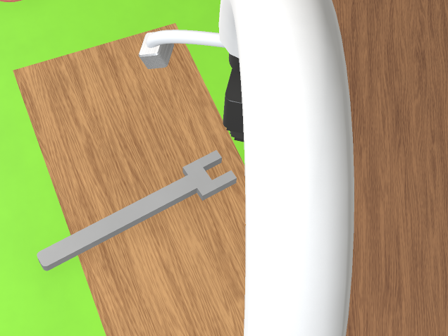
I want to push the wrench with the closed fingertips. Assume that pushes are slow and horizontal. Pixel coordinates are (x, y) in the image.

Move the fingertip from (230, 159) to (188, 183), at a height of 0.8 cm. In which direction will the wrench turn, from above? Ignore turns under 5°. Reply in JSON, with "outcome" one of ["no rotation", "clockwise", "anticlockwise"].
{"outcome": "no rotation"}
